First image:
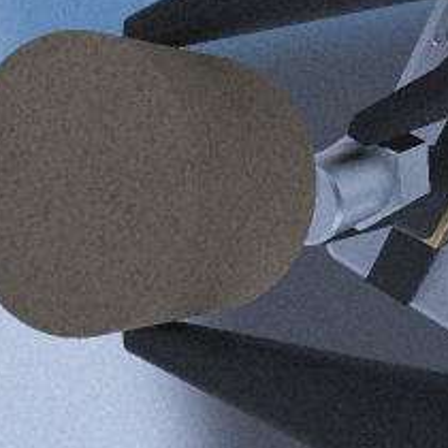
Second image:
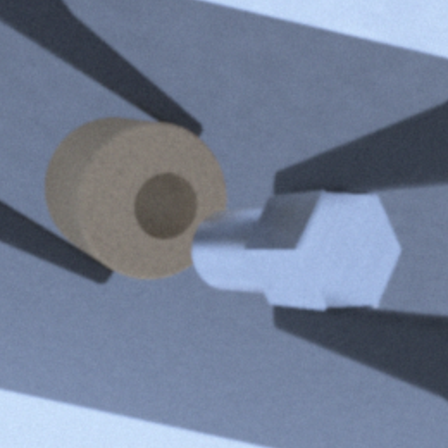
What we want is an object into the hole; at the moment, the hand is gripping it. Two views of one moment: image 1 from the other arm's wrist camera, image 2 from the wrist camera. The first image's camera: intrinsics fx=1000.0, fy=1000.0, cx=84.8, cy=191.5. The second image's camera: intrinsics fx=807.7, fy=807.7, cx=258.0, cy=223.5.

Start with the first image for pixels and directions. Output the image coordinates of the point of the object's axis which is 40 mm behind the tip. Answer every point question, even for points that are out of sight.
(377,171)
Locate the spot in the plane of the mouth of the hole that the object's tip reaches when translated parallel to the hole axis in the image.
(187,208)
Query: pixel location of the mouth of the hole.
(183,180)
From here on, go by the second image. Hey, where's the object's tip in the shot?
(225,249)
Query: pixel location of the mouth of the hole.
(166,206)
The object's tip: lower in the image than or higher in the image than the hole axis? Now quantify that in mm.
Lower, 4.6 mm
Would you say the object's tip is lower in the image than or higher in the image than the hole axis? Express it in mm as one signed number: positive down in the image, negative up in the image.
4.6
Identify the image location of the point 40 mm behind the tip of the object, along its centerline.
(332,249)
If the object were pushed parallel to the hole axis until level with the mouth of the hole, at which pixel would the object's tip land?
(154,219)
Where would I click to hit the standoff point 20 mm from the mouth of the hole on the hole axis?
(195,216)
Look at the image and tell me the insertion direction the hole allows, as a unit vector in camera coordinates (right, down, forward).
[-0.46, -0.15, 0.87]
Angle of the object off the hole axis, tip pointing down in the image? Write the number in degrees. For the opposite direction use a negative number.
11
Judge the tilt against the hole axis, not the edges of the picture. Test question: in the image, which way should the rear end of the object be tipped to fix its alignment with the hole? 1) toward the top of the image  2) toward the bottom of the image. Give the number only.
2
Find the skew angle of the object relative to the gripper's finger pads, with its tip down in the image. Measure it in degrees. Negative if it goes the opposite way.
0
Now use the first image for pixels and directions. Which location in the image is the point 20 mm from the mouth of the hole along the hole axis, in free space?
(239,180)
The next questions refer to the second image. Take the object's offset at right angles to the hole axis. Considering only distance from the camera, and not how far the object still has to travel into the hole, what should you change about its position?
Move it farther from the camera
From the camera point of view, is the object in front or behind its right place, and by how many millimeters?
In front, 1.8 mm
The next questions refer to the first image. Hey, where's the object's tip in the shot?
(300,204)
